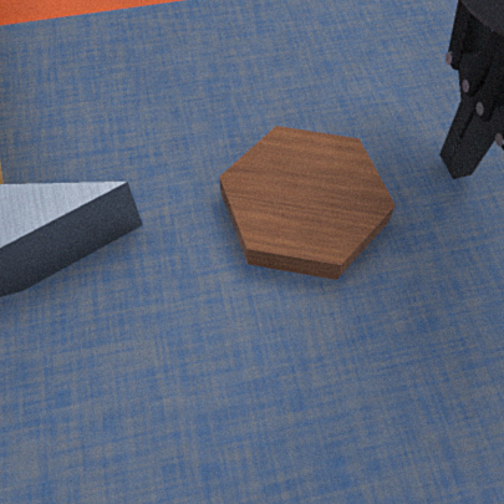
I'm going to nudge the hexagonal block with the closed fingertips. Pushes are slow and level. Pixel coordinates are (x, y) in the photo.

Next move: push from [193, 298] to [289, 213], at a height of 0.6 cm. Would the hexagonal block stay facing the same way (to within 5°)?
Yes.
